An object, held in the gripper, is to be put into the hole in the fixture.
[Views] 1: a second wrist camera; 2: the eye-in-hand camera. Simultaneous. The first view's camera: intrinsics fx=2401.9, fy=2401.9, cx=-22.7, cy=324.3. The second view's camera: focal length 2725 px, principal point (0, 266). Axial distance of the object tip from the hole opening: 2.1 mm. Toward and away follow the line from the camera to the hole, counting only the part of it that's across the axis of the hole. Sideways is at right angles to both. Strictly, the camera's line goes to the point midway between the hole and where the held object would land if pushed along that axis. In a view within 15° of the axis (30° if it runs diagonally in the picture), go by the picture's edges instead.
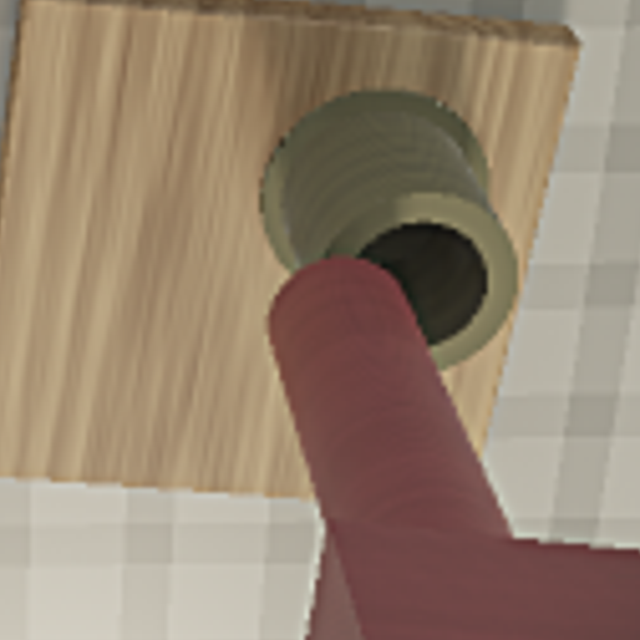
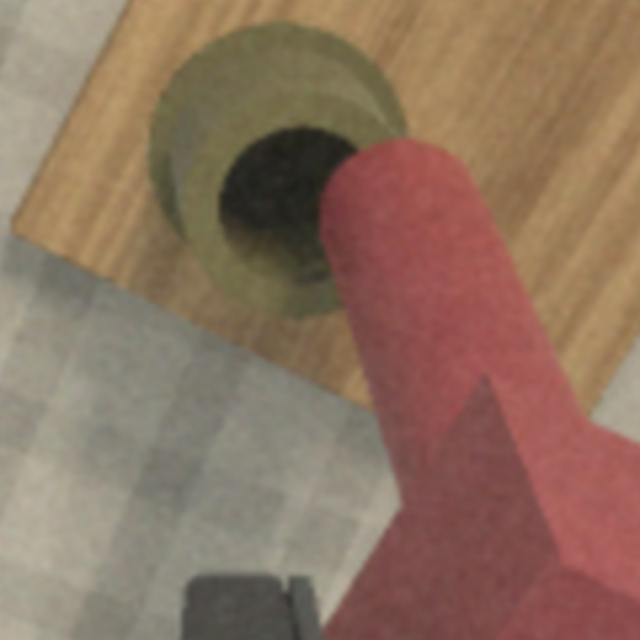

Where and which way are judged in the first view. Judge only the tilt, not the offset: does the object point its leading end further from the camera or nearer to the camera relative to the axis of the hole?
Further
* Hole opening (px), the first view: (416, 286)
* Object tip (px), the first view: (338, 323)
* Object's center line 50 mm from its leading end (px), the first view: (431, 571)
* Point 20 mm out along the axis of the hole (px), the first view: (463, 390)
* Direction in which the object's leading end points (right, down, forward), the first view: [0.00, -0.37, 0.93]
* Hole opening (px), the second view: (300, 206)
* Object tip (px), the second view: (400, 216)
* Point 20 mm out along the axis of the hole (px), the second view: (326, 270)
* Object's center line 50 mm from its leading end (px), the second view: (504, 487)
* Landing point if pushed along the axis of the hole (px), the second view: (397, 209)
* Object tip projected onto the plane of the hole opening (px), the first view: (334, 313)
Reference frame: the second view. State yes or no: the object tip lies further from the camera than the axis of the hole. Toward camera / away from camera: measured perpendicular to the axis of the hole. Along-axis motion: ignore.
Yes
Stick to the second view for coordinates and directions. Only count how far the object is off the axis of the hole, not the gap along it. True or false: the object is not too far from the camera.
False
